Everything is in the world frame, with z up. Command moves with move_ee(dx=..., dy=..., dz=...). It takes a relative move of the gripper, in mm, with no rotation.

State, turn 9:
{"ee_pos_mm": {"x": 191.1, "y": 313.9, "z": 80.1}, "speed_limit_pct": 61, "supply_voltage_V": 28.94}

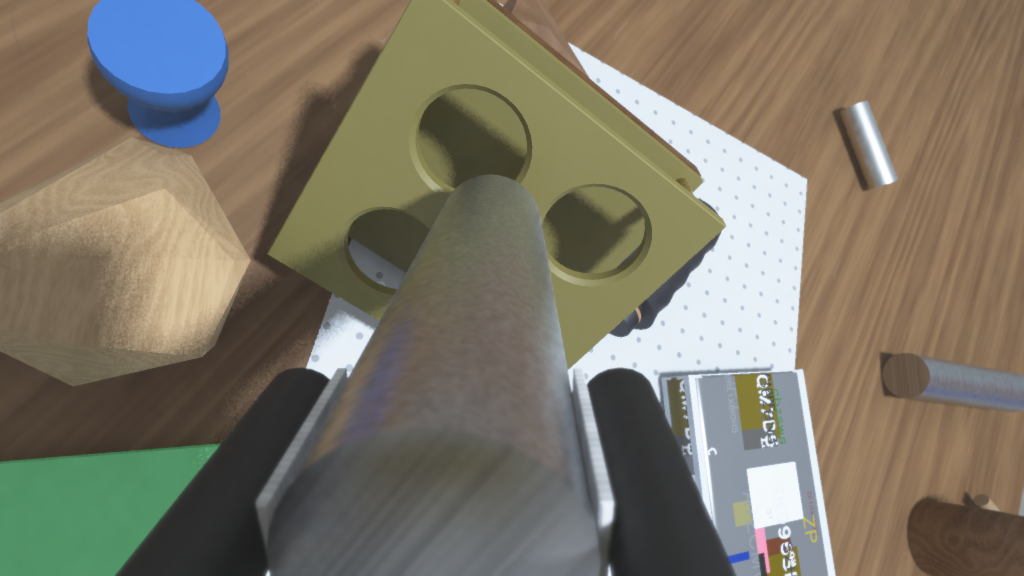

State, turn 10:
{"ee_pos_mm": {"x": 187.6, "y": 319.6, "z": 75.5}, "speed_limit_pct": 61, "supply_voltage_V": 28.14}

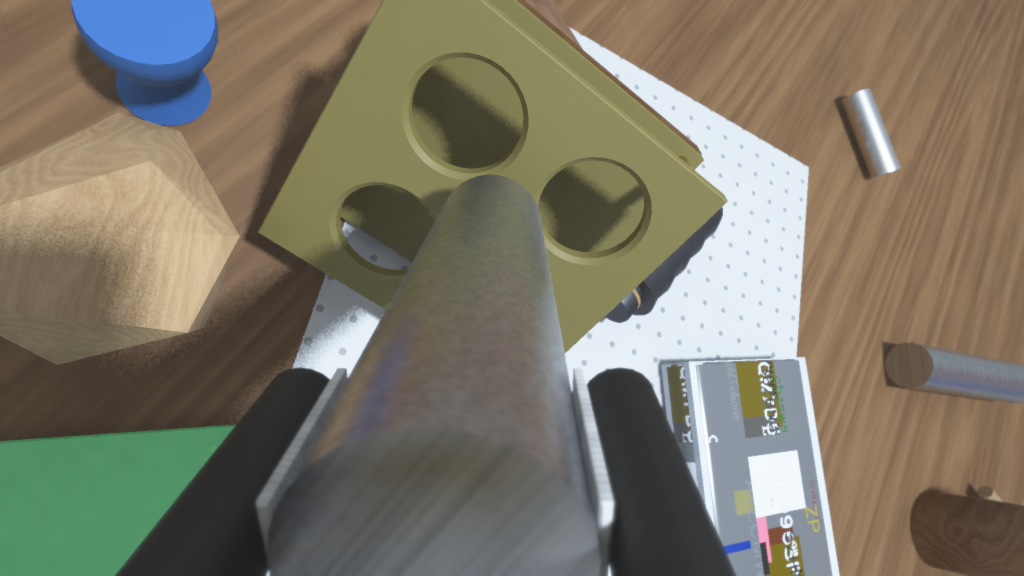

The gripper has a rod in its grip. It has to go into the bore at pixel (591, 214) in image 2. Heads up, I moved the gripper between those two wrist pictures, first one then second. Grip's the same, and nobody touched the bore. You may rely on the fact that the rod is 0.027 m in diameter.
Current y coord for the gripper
319.6 mm
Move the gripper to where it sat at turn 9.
move_ee(dx=3.5, dy=-5.7, dz=4.6)
